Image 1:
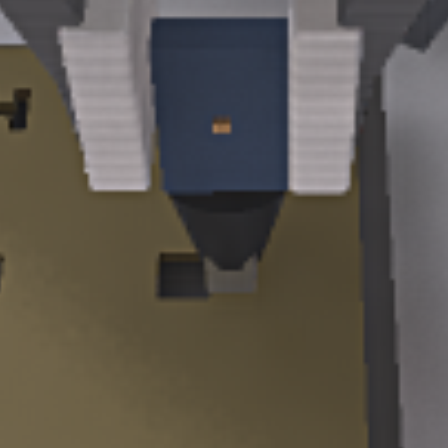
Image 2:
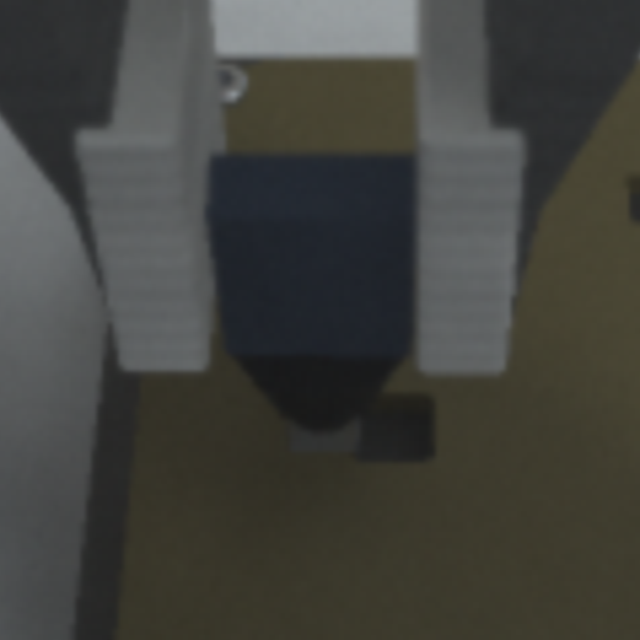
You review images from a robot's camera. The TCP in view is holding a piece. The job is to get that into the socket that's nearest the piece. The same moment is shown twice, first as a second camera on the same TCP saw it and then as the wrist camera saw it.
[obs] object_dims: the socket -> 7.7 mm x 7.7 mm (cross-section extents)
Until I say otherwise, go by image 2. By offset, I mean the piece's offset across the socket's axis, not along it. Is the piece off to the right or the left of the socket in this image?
The left
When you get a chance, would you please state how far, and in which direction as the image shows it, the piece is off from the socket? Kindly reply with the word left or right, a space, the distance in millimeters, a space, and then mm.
left 7 mm
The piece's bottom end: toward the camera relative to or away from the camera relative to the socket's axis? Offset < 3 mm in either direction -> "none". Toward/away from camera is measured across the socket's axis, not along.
none
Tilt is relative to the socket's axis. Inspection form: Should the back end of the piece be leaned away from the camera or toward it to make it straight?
The back end should be leaned 10° away from the camera.
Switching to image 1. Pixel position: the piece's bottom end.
(231, 274)
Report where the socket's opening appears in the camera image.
(184, 275)
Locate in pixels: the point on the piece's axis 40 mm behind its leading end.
(220, 49)
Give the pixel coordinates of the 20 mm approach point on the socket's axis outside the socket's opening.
(175, 194)
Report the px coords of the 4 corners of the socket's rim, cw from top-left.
(157, 251), (212, 251), (210, 299), (154, 299)
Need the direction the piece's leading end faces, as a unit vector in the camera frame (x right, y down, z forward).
[0.01, 0.68, 0.73]
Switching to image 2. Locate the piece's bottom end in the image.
(323, 420)
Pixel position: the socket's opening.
(394, 427)
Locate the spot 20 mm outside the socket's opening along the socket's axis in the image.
(394, 297)
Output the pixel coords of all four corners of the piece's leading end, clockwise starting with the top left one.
(289, 387), (359, 388), (358, 453), (287, 452)
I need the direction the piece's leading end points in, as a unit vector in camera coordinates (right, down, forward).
[-0.01, 0.42, 0.91]
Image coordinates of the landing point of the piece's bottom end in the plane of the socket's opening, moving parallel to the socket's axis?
(324, 424)
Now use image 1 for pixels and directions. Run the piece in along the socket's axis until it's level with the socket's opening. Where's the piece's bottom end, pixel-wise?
(232, 277)
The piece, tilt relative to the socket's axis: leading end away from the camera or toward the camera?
toward
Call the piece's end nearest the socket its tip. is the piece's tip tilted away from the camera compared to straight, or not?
no
